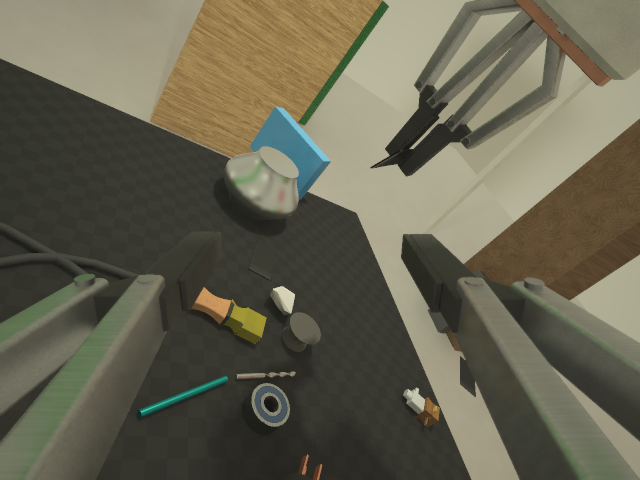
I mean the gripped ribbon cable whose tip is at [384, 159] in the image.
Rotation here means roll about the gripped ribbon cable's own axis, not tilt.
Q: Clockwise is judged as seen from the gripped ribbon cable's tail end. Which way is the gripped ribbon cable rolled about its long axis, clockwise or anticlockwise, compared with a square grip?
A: anticlockwise
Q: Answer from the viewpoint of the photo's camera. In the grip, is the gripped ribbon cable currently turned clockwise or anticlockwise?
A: clockwise
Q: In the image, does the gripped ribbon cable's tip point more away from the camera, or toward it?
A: toward
